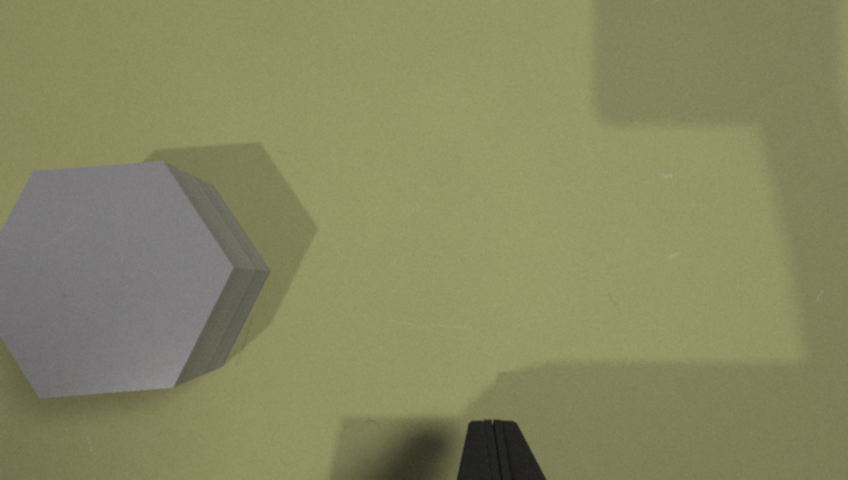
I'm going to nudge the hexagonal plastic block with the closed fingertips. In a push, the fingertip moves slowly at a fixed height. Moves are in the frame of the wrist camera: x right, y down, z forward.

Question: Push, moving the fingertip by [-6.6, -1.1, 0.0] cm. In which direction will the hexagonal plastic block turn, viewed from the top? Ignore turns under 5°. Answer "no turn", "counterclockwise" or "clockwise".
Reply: clockwise
